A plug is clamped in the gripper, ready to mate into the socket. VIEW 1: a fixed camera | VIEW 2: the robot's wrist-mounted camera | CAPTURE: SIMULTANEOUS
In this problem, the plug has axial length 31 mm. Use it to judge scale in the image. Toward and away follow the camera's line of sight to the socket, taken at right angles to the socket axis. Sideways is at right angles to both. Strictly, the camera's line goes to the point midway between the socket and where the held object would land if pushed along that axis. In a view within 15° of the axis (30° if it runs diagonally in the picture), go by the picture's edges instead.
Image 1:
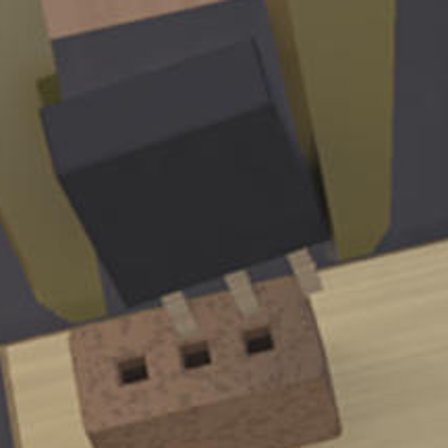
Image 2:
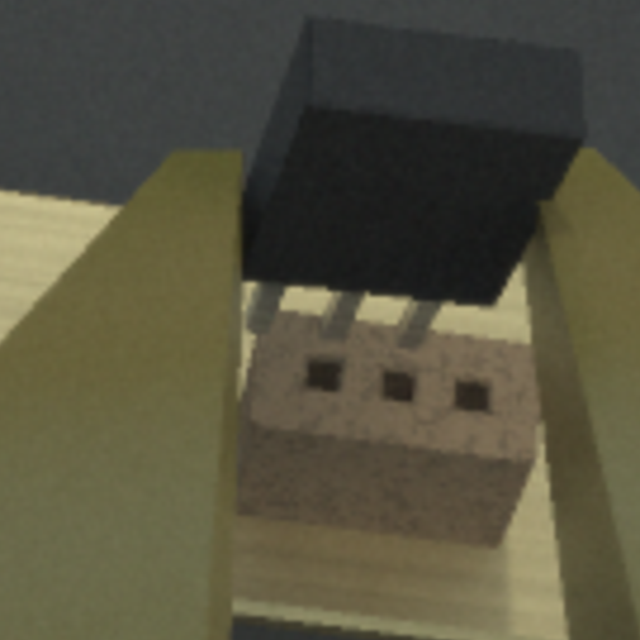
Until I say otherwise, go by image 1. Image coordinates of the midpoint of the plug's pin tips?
x=250, y=306
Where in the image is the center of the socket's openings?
x=195, y=353
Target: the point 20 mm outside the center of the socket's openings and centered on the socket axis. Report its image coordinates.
x=153, y=240
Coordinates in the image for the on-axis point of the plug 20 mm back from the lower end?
x=191, y=181
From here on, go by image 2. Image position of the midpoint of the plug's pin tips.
x=332, y=331
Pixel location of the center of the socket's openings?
x=398, y=384
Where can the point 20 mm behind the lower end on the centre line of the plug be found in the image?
x=402, y=174
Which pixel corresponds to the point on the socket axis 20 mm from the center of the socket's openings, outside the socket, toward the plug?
x=452, y=217
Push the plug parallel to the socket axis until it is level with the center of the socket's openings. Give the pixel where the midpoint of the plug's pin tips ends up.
x=319, y=374
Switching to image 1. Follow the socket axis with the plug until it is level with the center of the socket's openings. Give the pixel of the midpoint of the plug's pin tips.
x=260, y=336
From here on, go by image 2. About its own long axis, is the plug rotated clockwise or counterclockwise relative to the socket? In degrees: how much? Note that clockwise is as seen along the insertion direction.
4° counterclockwise
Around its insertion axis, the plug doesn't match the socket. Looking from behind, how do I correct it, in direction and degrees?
Clockwise by 4°
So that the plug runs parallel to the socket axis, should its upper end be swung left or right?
left
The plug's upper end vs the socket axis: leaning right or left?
right
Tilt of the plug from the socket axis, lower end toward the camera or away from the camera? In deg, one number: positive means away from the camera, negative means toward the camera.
2
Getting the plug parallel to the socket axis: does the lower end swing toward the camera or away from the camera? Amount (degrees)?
2° toward
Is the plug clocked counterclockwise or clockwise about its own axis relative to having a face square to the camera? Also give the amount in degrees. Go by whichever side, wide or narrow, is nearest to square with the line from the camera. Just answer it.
21° counterclockwise
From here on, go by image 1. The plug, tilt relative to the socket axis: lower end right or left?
right
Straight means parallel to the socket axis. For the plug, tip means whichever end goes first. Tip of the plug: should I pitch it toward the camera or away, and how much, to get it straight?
Away, 4°
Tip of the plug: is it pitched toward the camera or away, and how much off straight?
Toward, 4°
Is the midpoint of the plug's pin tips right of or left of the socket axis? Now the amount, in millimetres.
5 mm right
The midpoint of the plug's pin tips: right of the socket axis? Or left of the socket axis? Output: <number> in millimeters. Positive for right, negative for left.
5
